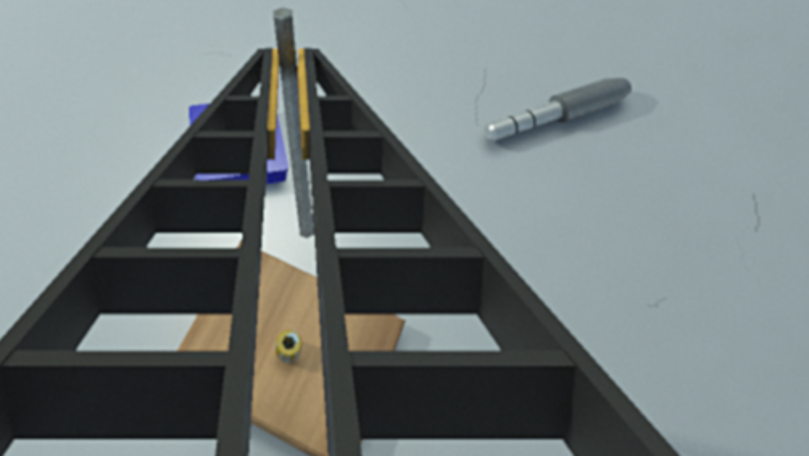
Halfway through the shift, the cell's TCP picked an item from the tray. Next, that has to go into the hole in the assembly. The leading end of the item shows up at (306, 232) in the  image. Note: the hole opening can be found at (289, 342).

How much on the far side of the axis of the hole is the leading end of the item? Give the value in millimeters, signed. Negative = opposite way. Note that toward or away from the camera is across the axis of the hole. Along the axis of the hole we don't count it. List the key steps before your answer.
Tip at (306, 232), hole at (289, 342)
Gap along the axis ≈ 42.3 mm
Pushed straight in, it lands at (292, 305)
Its miss has a component of 36.7 px farther from the camera
Scale that way ≈ 3.81 px/mm
Offset = 36.7 / 3.81 = 9.6 mm
=> +9.6

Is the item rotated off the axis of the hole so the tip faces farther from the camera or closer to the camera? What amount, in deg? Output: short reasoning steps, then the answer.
Tip at (306, 232)
50 mm back along its center line: (287, 56)
If it were straight, that would be at (333, 94)
The difference has a component of 33.6 px farther from the camera
At about 4.48 px/mm, that's 33.6 / 4.48 = 7.5 mm
Its rear end leans asin(7.5 / 50) = 9° that way, so its tip points closer to the camera
=> Closer, 9°

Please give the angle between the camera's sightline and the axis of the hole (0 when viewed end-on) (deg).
19°

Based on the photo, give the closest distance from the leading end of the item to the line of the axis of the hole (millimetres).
9.7 mm
